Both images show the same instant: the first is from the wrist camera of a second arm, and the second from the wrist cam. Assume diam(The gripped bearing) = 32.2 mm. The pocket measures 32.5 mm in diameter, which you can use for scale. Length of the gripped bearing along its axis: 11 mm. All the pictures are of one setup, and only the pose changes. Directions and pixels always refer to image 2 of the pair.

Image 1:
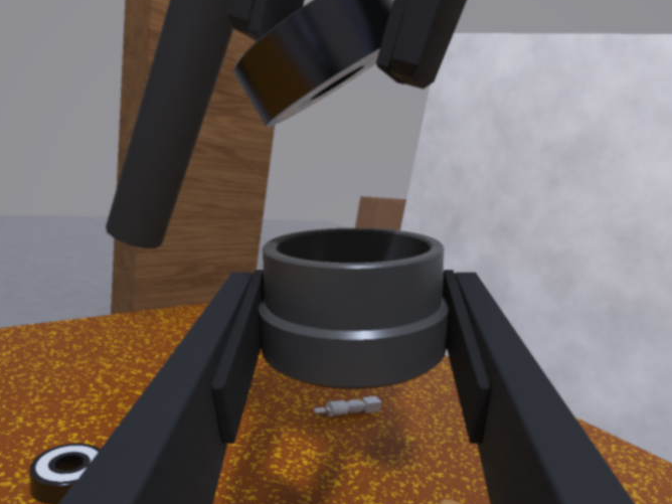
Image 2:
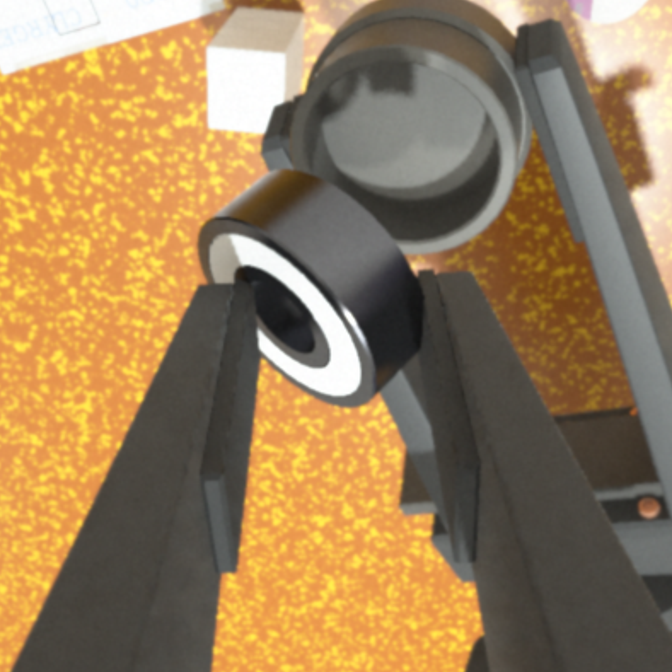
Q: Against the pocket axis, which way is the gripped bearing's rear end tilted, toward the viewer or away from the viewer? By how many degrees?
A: Away, 22°
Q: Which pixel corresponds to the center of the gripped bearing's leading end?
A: [336, 268]
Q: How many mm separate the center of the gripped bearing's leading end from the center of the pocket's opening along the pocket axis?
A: 31.6 mm

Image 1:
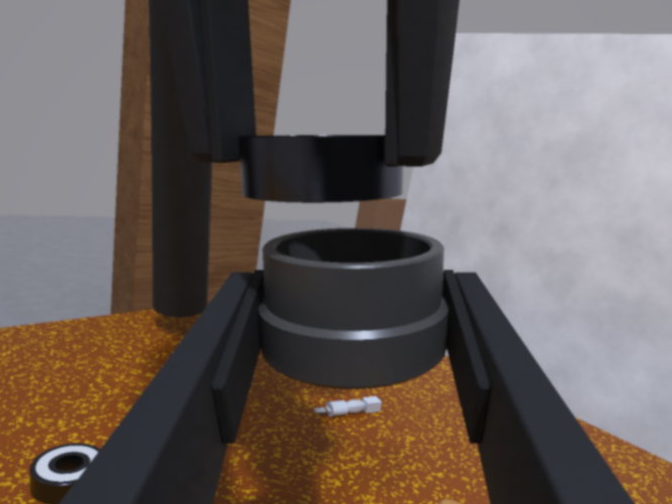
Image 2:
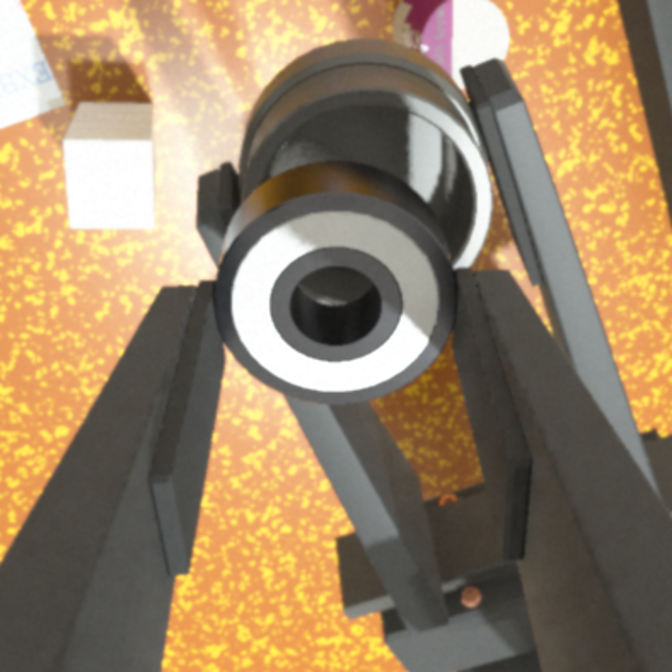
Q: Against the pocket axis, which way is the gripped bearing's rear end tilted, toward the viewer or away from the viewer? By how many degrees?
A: 0°
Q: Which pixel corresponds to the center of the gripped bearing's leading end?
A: [335, 267]
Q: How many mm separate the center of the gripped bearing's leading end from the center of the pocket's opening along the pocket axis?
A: 10.8 mm

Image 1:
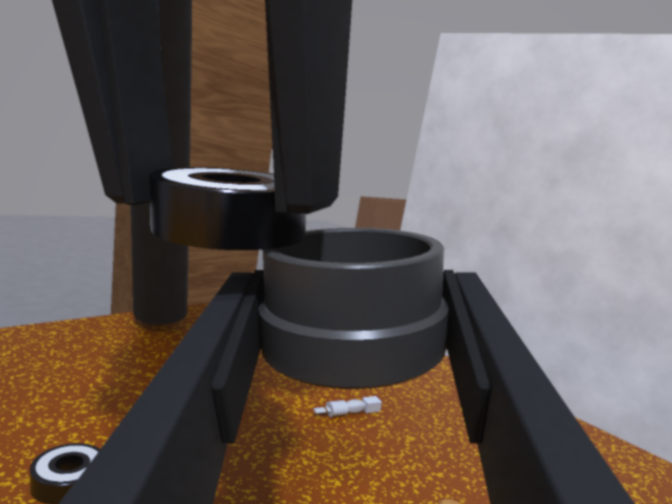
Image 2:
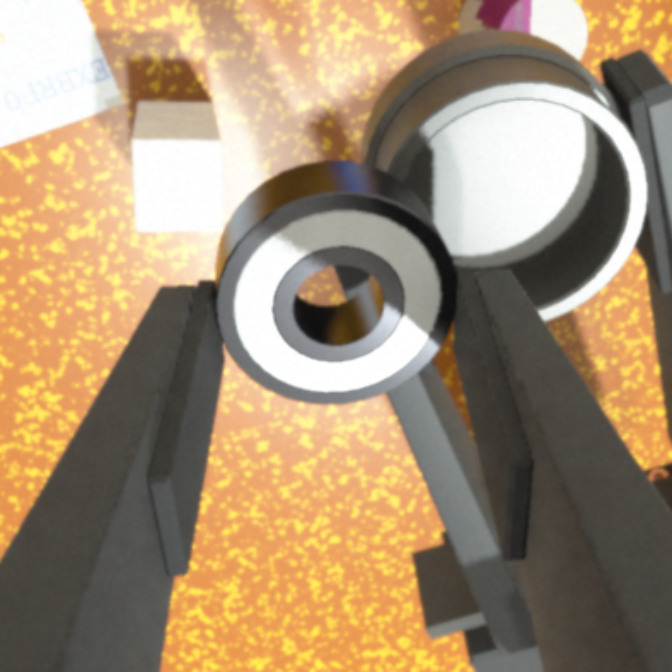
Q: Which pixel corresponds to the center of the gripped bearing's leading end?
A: [329, 268]
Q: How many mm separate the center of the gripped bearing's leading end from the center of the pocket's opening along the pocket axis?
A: 2.3 mm

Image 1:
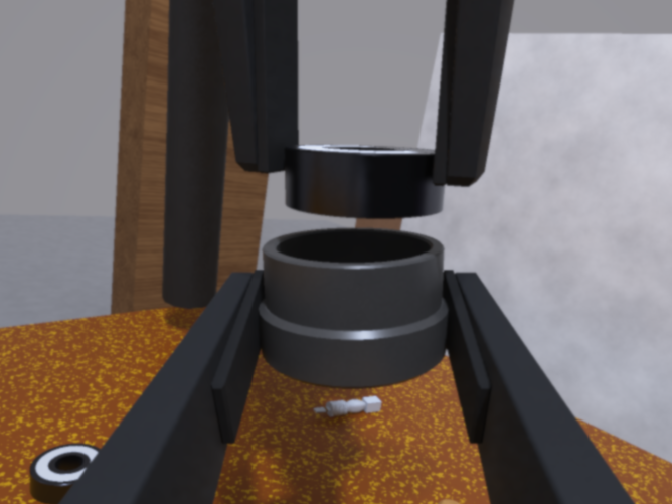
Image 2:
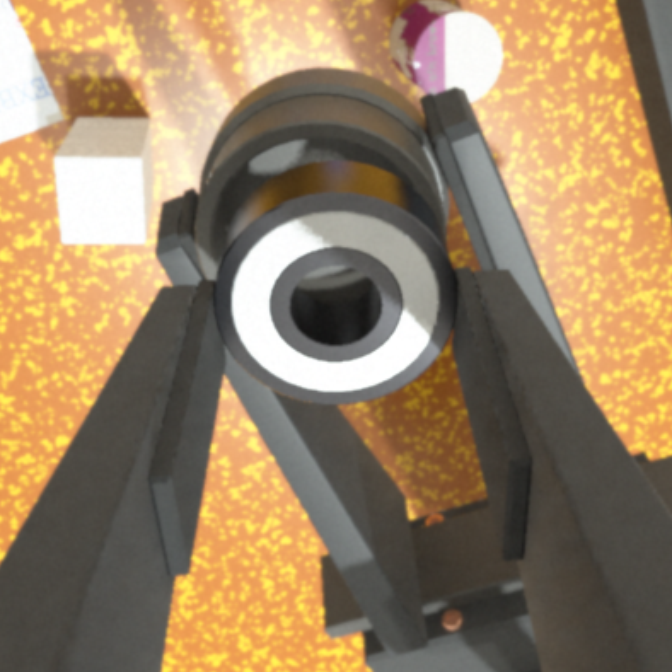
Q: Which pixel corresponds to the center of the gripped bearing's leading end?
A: [334, 267]
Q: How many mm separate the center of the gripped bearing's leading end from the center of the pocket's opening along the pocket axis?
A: 8.2 mm
